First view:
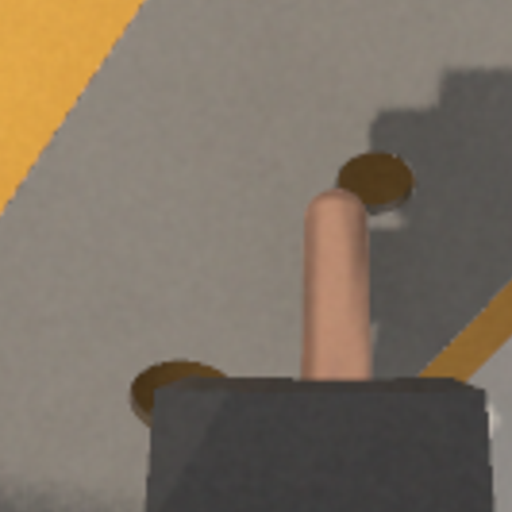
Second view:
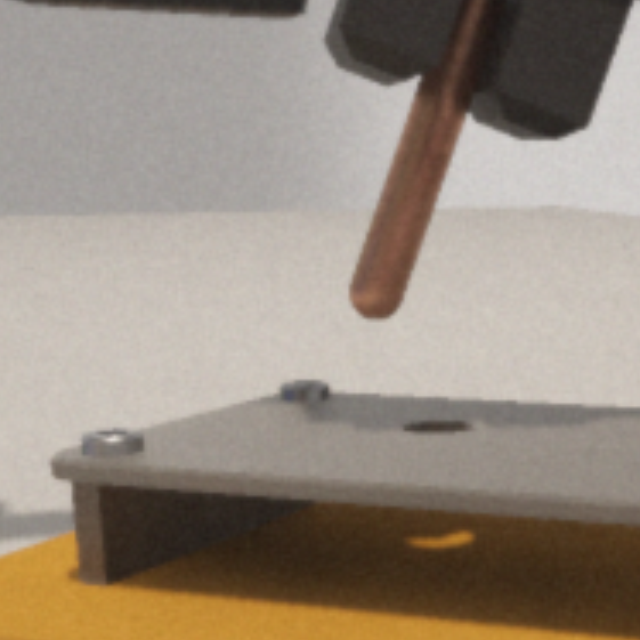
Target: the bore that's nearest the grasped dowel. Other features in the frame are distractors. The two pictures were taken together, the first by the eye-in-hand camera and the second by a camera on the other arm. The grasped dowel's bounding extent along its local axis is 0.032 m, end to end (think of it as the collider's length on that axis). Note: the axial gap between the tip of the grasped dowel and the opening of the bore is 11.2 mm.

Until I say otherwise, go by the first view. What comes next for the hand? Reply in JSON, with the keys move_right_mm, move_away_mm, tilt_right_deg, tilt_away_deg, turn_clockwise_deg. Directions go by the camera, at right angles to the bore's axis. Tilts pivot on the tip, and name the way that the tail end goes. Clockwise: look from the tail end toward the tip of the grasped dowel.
{"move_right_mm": 3.4, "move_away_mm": 7.1, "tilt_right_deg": 1, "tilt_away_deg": -21, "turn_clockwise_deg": 0}
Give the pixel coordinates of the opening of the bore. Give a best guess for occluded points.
(375,185)
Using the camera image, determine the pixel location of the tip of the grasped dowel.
(335,194)
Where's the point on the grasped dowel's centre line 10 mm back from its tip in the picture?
(336,301)
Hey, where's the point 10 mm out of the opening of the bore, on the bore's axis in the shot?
(379,251)
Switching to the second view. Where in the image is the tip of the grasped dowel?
(367,318)
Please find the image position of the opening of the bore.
(438,426)
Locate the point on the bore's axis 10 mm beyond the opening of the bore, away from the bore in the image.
(435,325)
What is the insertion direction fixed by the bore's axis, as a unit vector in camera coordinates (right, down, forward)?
[0.01, 0.97, 0.24]
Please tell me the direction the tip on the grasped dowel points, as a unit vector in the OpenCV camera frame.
[-0.35, 0.93, 0.15]
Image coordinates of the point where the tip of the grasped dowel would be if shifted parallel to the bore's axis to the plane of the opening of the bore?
(372,436)
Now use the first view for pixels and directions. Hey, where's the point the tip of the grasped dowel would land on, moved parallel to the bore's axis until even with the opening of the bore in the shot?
(334,122)
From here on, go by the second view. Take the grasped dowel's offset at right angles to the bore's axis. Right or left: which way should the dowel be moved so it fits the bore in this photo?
right
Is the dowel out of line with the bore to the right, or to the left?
left
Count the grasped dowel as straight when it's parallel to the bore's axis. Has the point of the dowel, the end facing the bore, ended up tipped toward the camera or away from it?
Toward the camera
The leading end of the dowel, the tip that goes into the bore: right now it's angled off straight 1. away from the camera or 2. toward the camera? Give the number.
2
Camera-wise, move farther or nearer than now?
Farther
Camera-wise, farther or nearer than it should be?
Nearer
